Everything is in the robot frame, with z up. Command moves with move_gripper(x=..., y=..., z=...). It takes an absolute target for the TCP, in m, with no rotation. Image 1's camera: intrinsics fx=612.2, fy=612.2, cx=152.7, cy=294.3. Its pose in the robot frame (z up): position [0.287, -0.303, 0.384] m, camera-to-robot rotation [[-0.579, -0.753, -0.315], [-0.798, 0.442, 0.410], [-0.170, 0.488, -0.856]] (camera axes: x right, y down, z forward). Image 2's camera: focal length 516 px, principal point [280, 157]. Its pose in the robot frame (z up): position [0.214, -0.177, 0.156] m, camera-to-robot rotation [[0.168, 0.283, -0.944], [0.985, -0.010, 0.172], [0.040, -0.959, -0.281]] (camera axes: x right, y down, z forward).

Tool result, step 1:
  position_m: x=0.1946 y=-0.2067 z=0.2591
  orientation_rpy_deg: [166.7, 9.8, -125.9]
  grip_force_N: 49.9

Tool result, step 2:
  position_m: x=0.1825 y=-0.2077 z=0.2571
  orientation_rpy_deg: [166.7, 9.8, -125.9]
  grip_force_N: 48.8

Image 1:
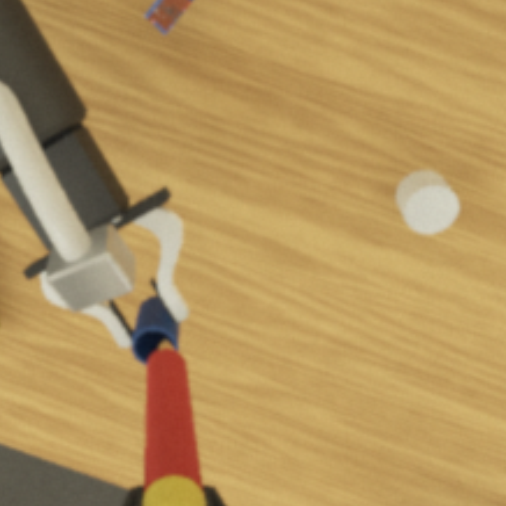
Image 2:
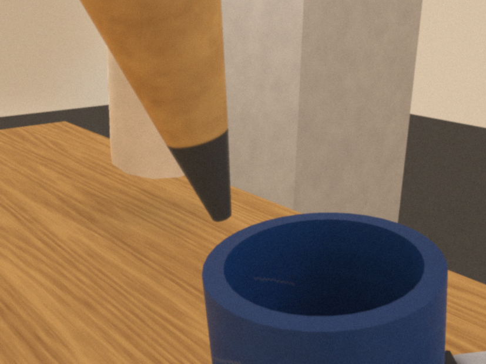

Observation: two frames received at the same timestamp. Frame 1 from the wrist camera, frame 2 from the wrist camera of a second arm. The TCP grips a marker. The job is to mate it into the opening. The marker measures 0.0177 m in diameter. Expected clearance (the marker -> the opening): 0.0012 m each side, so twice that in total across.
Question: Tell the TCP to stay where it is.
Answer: move_gripper(x=0.1825, y=-0.2077, z=0.2571)

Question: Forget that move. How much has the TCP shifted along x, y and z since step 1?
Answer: x=-0.0121 y=-0.0010 z=-0.0020

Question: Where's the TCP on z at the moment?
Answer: 0.2571 m

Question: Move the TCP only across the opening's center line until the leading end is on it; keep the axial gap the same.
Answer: move_gripper(x=0.1792, y=-0.1980, z=0.2580)
